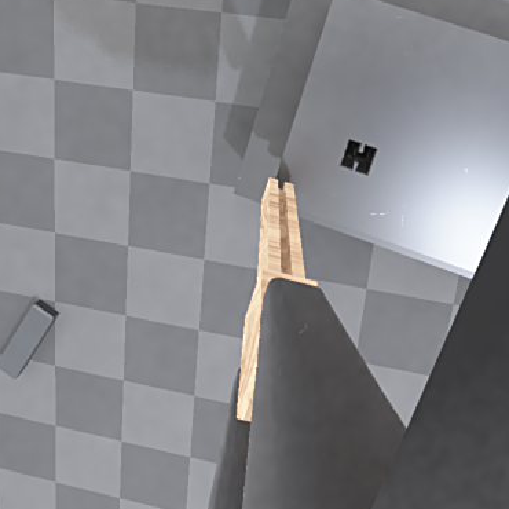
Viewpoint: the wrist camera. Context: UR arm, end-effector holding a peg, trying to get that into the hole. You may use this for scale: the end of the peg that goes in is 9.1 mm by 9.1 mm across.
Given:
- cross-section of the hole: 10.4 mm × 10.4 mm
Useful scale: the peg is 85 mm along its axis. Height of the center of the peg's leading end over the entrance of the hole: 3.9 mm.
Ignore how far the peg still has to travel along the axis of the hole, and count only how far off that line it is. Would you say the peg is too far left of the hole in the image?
Yes

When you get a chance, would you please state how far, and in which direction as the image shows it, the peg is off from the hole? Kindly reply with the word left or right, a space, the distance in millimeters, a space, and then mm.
left 25 mm

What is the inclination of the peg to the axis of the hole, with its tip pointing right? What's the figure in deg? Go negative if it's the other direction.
-11

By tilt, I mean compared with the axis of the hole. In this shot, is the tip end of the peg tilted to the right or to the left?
It's tilted to the left.

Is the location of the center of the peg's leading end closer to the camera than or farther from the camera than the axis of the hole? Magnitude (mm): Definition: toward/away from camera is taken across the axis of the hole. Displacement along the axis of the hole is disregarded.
20 mm farther

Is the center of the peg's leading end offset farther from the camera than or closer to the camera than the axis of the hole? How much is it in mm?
20 mm farther

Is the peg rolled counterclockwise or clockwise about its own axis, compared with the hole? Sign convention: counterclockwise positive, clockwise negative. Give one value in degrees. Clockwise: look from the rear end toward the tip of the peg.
-1
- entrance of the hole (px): [358, 157]
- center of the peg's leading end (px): [277, 191]
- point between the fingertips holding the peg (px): [277, 337]
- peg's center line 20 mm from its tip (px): [278, 217]
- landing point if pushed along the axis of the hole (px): [279, 187]
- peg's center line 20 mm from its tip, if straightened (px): [265, 216]
